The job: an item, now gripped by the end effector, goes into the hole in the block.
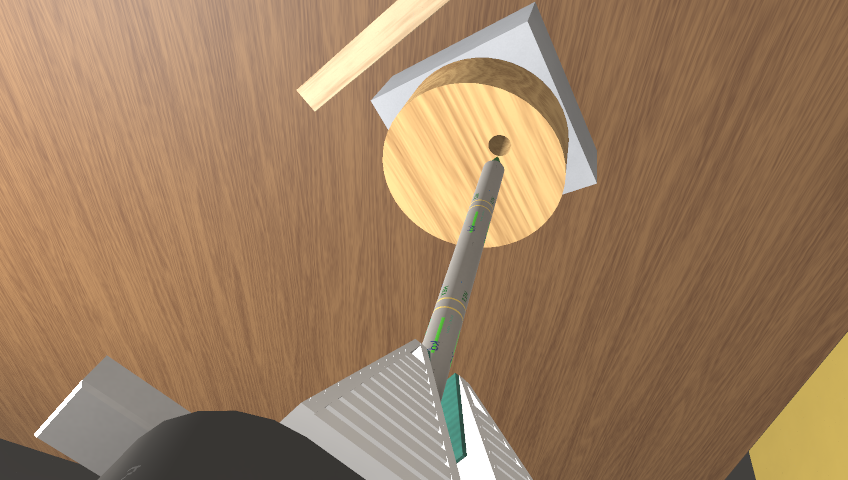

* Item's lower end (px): (497, 157)
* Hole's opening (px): (499, 145)
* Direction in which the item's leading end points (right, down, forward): [0.25, -0.58, 0.77]
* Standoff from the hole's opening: 10.9 mm
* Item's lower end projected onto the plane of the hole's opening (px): (500, 146)
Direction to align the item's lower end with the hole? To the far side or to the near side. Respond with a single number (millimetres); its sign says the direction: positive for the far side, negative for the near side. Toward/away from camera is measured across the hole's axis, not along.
-0.4
